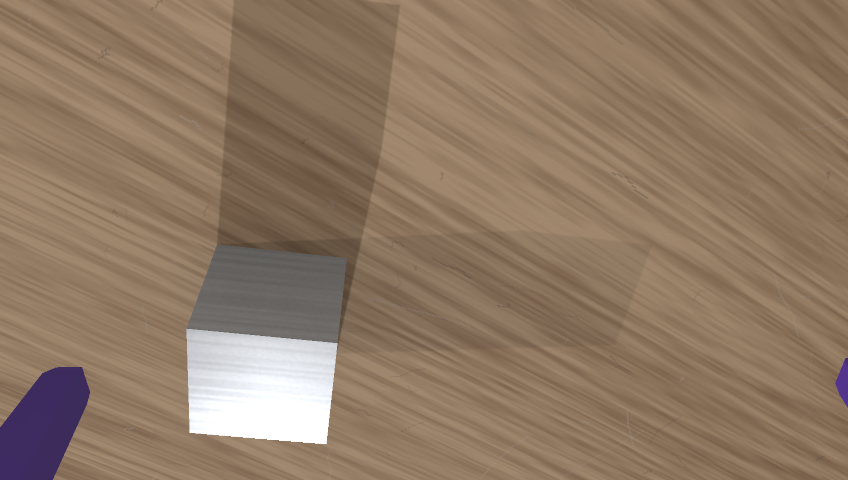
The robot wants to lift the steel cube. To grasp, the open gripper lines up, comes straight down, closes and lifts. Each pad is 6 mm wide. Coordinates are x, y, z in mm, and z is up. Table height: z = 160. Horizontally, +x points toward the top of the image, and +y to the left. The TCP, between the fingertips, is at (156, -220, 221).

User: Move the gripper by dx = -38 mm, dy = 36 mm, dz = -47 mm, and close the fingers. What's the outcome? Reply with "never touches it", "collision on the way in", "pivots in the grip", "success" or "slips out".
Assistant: success

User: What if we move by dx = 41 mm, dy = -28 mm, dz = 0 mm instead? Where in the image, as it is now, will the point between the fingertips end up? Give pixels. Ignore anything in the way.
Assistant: (748, 78)

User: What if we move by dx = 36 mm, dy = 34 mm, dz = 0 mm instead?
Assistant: (154, 125)
